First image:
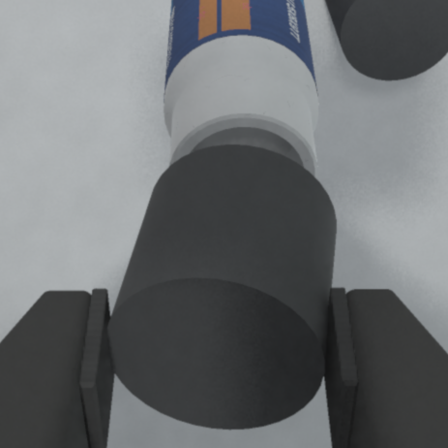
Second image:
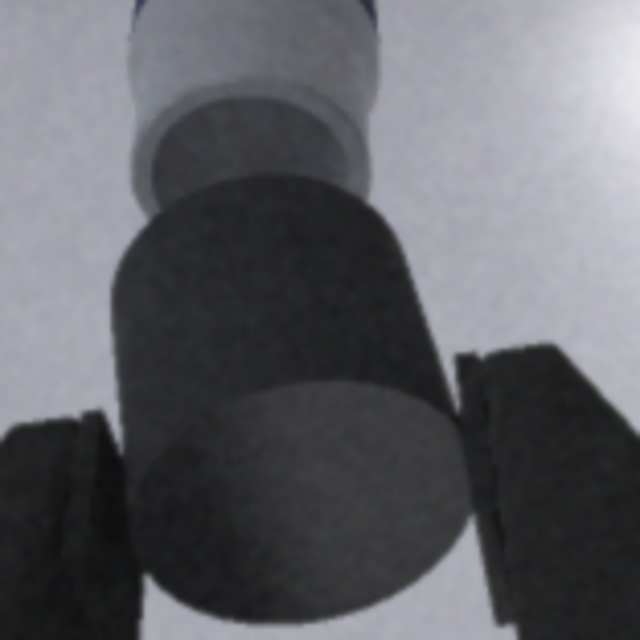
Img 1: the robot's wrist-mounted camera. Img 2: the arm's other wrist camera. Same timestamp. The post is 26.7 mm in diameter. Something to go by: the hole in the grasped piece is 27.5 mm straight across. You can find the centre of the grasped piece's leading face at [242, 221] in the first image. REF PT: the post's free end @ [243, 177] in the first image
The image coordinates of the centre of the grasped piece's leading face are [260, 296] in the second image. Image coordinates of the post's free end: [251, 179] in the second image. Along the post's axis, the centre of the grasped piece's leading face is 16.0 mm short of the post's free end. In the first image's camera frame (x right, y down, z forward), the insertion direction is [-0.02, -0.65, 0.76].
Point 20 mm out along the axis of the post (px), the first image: [246, 252]
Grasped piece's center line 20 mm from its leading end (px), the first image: [224, 307]
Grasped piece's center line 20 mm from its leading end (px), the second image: [289, 430]
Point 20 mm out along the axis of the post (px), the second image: [247, 299]
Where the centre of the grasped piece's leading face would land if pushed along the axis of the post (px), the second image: [262, 202]
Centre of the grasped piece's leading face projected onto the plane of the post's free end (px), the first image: [240, 162]
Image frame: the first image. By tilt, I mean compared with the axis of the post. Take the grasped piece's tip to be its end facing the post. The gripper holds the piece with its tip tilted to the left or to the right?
The tip is tilted to the right.
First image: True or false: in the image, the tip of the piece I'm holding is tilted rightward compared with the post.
True
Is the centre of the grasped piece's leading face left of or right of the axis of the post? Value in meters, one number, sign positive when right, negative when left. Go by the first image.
-0.0005
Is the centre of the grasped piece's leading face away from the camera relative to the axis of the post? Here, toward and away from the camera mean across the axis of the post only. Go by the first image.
No
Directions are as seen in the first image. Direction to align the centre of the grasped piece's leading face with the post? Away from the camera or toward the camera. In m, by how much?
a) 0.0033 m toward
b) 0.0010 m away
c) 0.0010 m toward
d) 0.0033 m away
d
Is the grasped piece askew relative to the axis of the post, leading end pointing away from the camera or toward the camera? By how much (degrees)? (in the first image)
1 degree away
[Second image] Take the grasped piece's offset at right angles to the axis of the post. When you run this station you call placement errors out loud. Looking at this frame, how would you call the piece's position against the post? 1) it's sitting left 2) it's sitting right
2
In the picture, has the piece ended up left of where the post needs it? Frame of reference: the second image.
No
